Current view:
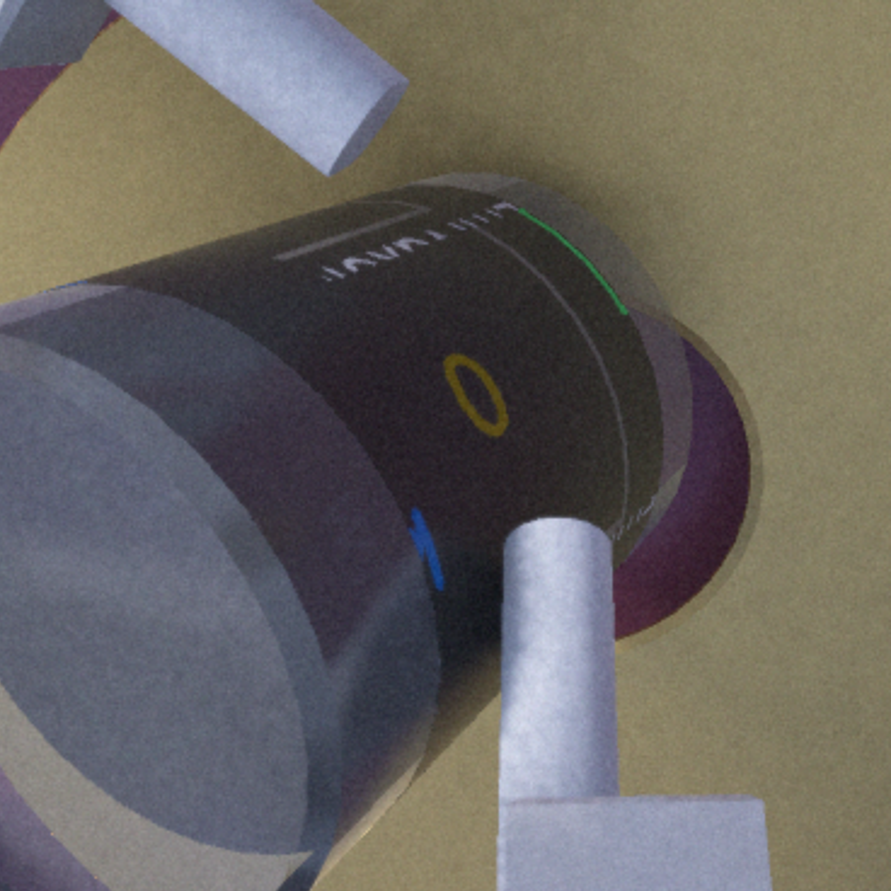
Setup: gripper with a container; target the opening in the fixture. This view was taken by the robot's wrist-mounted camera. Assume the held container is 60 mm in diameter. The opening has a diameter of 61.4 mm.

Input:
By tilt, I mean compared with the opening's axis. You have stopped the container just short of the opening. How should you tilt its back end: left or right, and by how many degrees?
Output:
Right, 23.9°
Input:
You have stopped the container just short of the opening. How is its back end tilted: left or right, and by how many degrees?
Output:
Left, 23.9°
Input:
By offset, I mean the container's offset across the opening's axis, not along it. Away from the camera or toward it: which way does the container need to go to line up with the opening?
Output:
away
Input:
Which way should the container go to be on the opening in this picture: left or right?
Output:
right
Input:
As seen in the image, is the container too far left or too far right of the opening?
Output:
Too far left
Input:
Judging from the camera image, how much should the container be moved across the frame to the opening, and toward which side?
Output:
10 mm toward the right
